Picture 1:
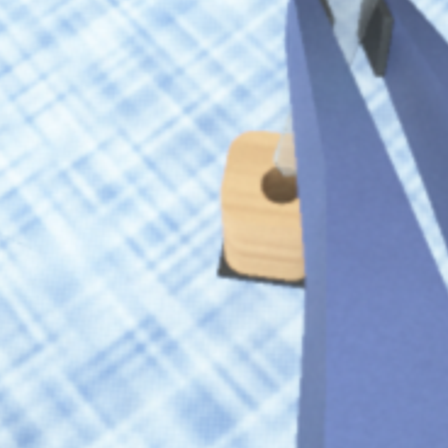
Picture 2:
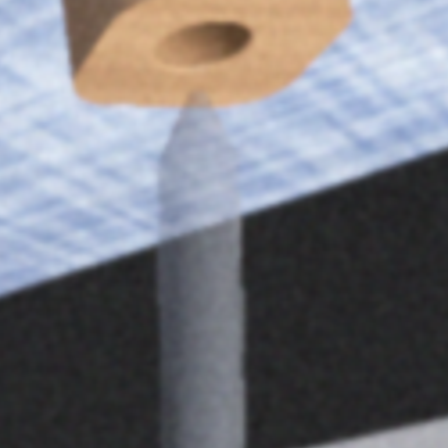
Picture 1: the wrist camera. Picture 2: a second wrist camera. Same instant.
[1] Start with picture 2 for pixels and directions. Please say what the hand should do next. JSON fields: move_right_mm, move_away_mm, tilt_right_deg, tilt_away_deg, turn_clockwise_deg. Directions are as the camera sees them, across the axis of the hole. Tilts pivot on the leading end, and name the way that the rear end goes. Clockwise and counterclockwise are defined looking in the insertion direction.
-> {"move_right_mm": 1.2, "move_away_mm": -0.9, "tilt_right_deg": 7, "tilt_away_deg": 2, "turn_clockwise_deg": 0}
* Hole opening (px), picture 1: (282,184)
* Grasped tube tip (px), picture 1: (286,172)
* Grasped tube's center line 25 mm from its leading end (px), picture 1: (303,128)
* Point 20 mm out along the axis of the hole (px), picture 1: (284,152)
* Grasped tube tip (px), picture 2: (197,95)
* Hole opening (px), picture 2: (202,46)
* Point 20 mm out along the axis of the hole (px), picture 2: (226,215)
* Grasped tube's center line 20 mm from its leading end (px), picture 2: (200,265)
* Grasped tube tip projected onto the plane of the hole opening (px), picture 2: (191,52)
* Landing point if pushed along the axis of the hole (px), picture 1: (285,179)
